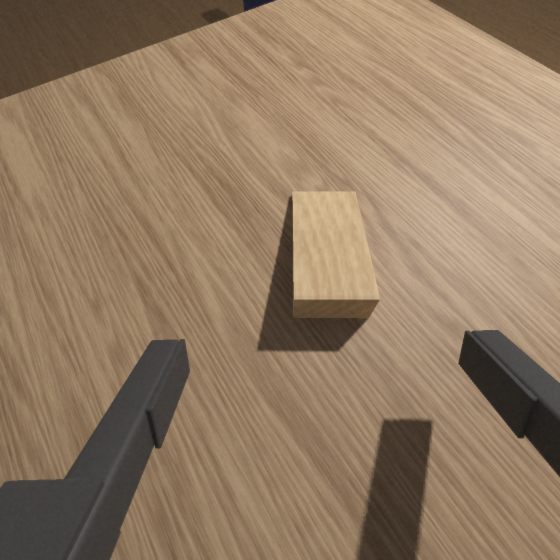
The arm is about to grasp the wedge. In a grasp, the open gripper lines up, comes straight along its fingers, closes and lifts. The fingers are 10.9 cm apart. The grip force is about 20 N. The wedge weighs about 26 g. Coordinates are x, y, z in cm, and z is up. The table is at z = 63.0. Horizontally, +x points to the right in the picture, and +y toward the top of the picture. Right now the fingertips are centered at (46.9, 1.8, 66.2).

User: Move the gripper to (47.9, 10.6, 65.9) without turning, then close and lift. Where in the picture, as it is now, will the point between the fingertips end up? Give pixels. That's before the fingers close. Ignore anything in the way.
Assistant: (332, 187)

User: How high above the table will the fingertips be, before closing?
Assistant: 2.9 cm

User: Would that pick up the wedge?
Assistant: No

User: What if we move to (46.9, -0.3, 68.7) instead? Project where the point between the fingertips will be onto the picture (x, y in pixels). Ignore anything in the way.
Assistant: (336, 397)

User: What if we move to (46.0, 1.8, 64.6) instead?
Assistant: (299, 360)

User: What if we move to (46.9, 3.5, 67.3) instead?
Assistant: (324, 300)

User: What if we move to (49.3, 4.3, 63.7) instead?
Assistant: (364, 313)
